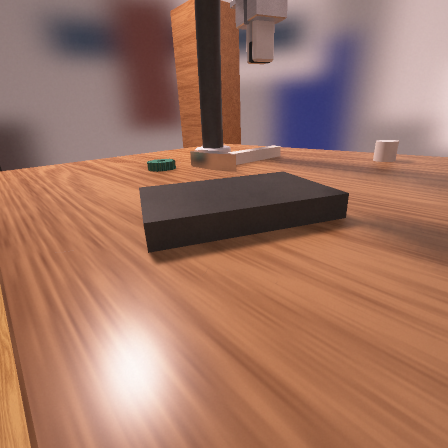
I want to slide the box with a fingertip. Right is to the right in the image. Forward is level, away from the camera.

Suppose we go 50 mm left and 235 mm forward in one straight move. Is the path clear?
Yes.
